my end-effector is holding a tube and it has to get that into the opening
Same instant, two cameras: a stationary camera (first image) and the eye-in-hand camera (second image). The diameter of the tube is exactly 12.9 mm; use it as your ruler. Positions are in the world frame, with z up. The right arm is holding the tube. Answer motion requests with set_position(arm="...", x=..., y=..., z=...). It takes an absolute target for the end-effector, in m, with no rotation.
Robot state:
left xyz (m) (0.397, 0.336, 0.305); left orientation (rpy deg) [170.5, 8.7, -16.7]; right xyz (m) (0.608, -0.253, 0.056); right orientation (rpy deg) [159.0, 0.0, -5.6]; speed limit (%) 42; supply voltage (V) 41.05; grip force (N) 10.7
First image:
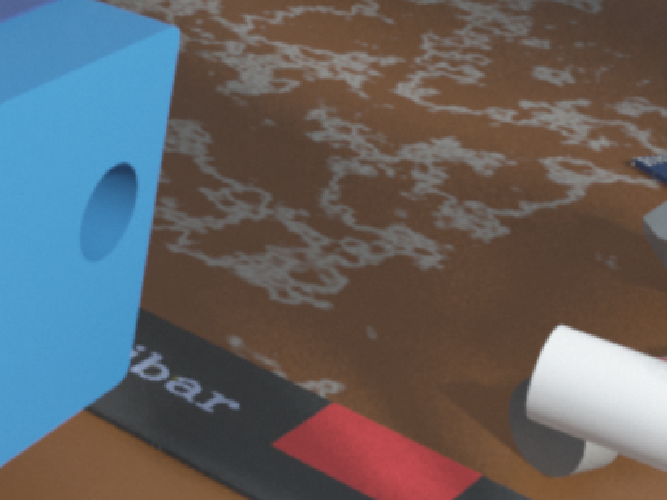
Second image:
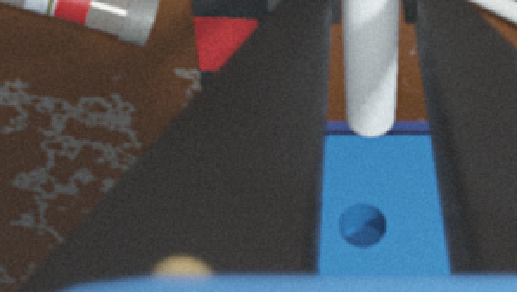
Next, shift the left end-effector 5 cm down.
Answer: set_position(arm="left", x=0.397, y=0.336, z=0.255)
